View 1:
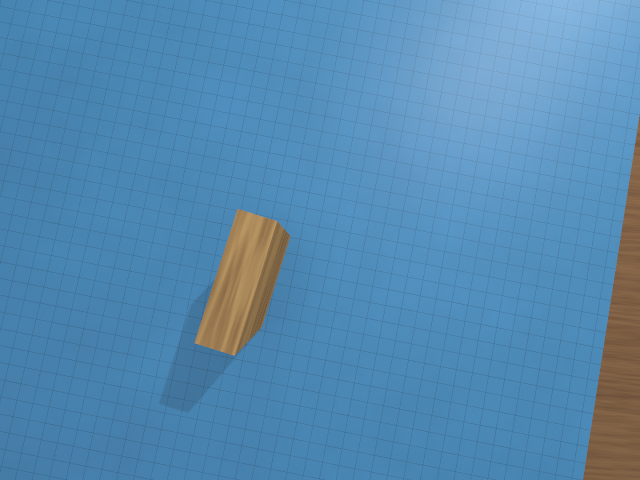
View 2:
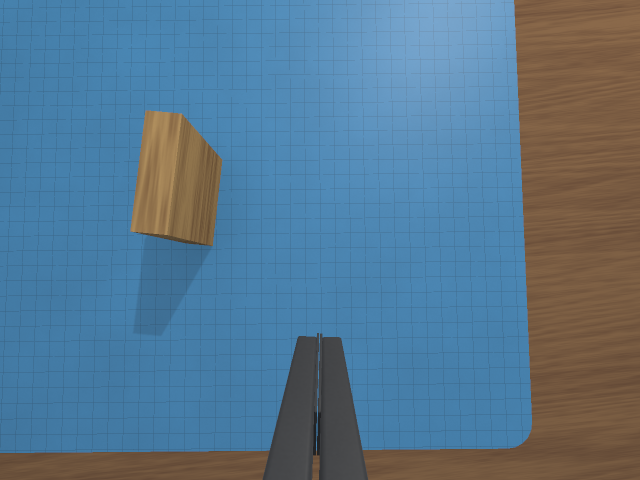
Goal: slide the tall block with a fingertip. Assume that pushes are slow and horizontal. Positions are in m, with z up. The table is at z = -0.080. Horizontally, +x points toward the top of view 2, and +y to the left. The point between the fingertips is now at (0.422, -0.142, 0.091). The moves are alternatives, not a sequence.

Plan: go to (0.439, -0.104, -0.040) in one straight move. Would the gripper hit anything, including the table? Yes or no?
No

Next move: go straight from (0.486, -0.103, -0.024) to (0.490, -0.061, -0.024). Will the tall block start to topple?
Yes

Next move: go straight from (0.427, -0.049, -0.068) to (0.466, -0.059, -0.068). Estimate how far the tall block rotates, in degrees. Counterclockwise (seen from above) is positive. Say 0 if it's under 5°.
0
